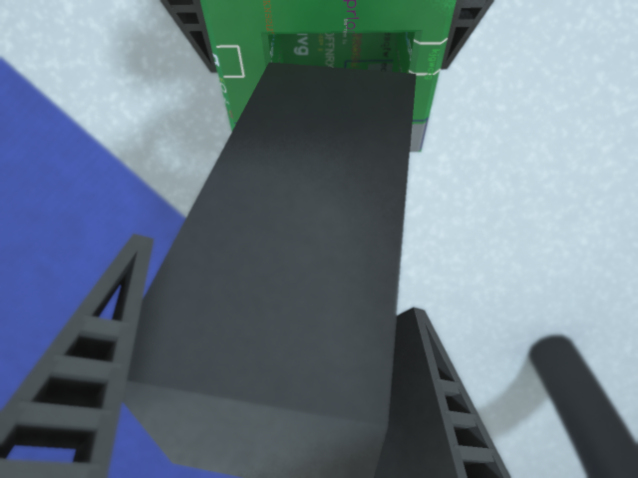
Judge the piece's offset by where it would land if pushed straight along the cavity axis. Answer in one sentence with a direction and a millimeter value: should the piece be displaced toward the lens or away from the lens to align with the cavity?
It should be displaced 3.4 mm away from the lens.
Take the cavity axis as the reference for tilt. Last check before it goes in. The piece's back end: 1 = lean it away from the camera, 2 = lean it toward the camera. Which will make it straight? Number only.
1
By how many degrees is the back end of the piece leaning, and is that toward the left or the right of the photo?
9.5°, toward the left.
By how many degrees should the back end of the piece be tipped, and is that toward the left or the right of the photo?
9.5°, toward the right.
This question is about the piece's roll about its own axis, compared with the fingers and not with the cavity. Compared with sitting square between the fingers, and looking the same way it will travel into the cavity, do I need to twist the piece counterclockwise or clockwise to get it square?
clockwise
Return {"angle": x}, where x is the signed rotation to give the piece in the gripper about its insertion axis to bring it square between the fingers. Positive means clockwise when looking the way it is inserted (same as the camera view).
{"angle": 31.3}
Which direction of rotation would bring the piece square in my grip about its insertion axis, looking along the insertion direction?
Clockwise
